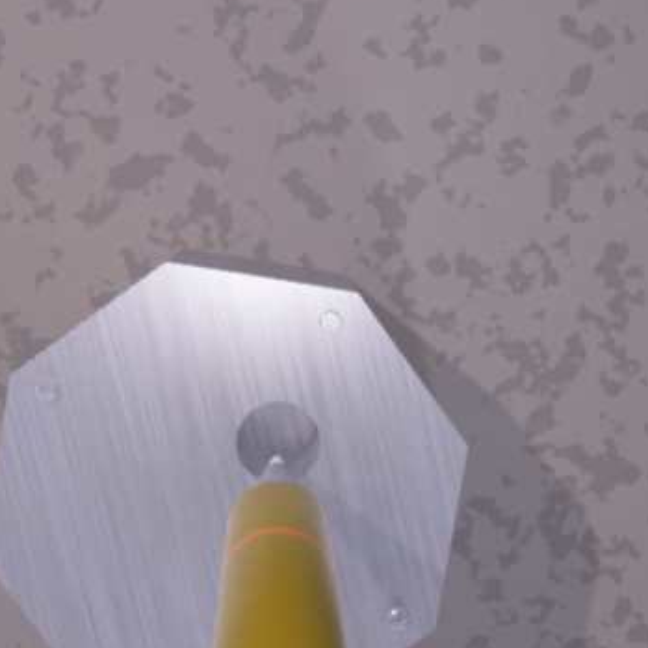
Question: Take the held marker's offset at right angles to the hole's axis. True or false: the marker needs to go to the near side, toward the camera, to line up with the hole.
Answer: True

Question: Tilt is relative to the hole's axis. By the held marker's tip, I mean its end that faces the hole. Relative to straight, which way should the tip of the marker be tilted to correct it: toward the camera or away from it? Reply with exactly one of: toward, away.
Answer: away
